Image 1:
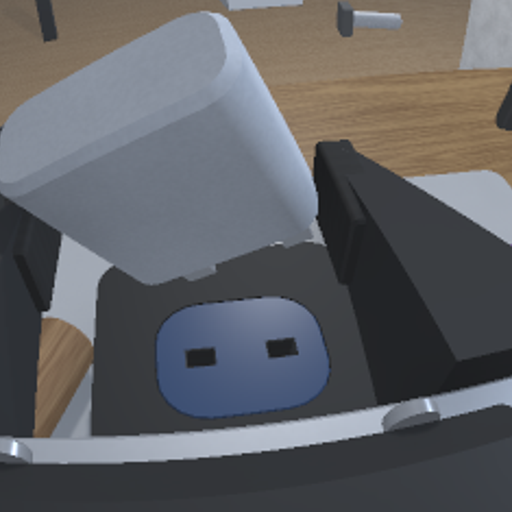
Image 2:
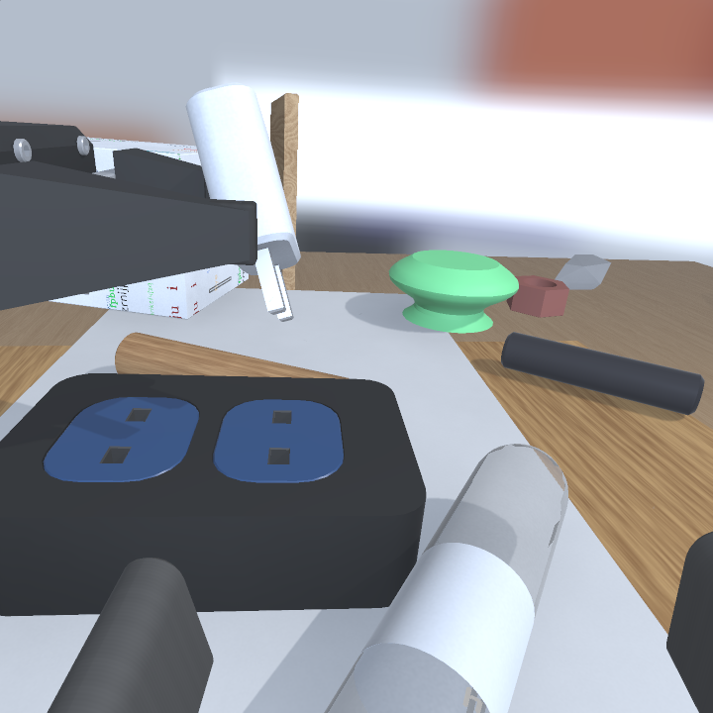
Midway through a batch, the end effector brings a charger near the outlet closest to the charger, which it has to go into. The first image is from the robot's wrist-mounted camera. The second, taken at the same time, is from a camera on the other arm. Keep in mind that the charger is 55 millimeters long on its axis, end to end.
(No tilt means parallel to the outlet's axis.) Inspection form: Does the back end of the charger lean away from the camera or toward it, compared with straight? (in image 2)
The back end leans 26° away from the camera.
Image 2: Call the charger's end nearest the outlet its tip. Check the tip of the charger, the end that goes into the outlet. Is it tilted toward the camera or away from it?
Toward the camera
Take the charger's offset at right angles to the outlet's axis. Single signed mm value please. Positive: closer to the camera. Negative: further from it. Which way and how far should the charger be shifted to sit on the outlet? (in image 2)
-1.2
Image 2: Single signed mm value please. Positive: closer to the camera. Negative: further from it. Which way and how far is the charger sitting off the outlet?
1.2
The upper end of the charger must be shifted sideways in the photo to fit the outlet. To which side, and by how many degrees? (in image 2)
Right, 15°
